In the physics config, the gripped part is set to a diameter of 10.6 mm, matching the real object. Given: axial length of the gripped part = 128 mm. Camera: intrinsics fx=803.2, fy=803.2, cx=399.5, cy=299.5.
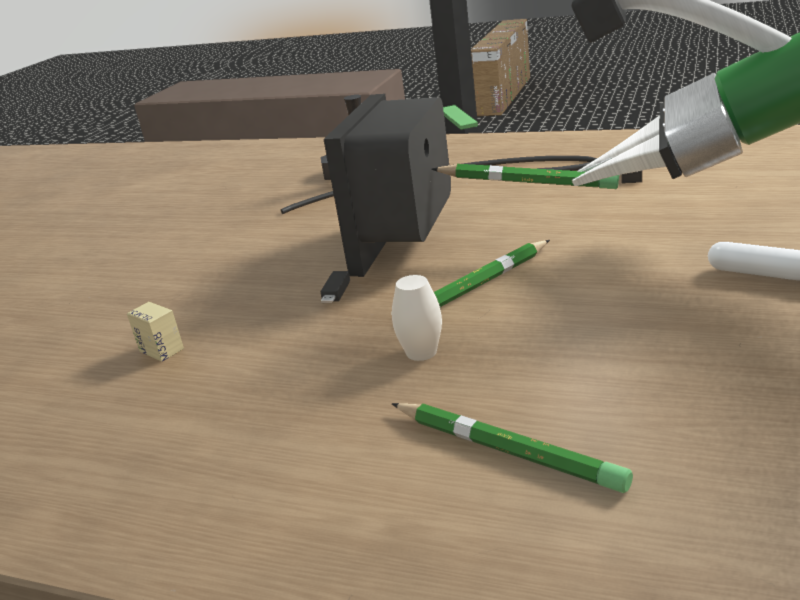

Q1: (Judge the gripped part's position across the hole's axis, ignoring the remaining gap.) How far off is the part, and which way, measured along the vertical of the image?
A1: 14.7 mm toward the bottom

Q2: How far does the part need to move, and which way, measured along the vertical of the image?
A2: 14.7 mm toward the top

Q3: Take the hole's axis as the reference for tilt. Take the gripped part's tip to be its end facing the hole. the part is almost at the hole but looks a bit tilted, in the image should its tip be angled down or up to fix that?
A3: its tip should be angled down.

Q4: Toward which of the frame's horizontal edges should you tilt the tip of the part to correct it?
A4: Toward the bottom edge

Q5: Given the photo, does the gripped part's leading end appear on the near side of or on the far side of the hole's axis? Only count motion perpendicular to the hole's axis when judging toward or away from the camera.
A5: Far side

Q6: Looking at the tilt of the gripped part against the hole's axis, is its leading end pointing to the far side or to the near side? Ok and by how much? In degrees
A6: Near side, 1°

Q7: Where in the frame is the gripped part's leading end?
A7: [431, 169]

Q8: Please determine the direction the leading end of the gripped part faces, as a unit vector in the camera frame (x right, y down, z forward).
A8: [-0.96, -0.11, 0.26]

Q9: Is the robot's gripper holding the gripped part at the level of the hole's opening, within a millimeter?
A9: Yes

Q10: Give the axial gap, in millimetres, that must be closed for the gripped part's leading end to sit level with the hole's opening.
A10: 0.2 mm

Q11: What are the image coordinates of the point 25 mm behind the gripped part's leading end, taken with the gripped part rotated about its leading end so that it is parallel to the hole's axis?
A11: [466, 167]

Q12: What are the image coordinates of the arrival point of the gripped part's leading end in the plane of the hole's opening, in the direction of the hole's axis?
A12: [431, 169]

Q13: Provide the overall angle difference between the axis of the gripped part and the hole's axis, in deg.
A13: 6°
